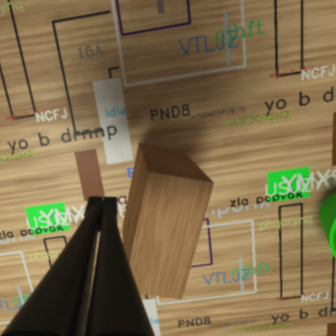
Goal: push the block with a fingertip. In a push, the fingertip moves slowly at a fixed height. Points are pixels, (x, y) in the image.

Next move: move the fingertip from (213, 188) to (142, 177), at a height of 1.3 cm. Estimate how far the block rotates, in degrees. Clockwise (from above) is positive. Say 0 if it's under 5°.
-48

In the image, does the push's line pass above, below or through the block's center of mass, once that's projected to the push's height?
Above it

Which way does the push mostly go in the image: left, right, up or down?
left
